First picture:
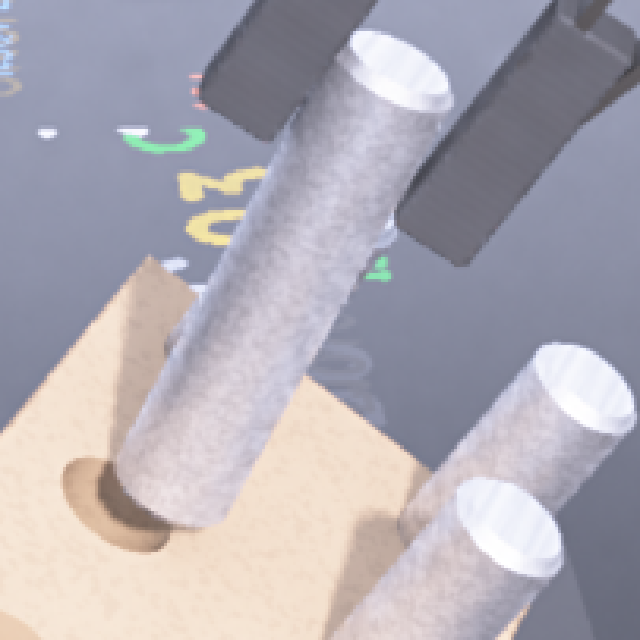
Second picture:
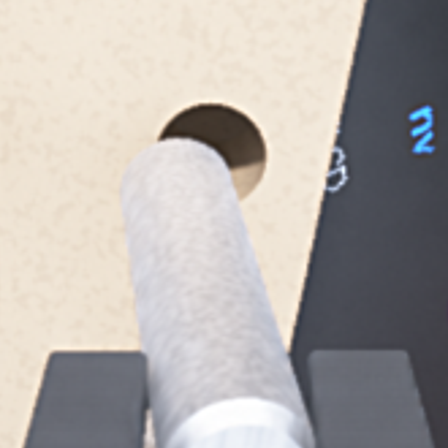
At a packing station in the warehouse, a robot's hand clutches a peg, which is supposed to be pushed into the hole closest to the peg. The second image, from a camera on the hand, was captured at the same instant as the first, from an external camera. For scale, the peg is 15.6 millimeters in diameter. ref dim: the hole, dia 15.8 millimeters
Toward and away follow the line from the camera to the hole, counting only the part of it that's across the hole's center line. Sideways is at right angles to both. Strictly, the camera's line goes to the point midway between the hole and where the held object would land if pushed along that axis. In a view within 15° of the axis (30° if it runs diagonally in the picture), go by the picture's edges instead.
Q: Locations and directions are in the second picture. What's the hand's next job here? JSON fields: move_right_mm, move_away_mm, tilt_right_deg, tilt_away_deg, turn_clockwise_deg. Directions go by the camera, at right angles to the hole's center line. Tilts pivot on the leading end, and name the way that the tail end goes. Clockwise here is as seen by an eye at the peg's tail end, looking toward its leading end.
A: {"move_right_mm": 4.7, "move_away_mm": -3.8, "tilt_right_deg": -8, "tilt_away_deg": -6, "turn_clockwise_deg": 0}
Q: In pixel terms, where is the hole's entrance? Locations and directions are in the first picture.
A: [116, 504]
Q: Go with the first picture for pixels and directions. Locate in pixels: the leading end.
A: [166, 496]
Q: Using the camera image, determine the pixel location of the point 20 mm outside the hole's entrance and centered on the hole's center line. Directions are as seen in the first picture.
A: [200, 397]
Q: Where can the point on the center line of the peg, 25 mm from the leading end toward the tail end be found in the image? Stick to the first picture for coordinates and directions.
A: [251, 337]
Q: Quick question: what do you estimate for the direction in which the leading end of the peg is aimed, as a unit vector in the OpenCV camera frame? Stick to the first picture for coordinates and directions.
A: [-0.44, 0.75, 0.50]
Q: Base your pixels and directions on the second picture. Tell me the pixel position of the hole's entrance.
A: [211, 156]
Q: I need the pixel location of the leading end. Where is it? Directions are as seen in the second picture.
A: [174, 185]
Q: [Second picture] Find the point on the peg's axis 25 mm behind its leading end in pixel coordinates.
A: [194, 273]
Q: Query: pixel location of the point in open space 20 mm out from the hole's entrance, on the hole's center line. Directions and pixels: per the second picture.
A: [209, 205]
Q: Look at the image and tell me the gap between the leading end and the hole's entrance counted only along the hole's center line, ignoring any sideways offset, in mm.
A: 3 mm
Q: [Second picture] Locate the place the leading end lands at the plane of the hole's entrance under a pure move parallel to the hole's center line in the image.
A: [175, 179]
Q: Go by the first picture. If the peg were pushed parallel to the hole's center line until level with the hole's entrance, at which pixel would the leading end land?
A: [155, 510]
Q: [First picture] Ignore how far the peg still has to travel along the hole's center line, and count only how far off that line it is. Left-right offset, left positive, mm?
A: -4 mm
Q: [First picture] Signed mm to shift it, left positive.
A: 4 mm
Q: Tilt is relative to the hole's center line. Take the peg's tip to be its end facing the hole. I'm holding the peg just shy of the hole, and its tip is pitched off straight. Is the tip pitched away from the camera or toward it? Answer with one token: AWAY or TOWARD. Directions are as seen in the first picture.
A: TOWARD
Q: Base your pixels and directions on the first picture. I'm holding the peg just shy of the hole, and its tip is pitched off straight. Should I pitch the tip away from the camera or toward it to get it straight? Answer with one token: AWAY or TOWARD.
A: AWAY
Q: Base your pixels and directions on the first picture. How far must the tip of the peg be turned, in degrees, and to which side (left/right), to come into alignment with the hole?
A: 9 degrees, left
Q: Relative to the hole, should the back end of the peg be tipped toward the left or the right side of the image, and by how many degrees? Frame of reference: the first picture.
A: Toward the right side, 9 degrees
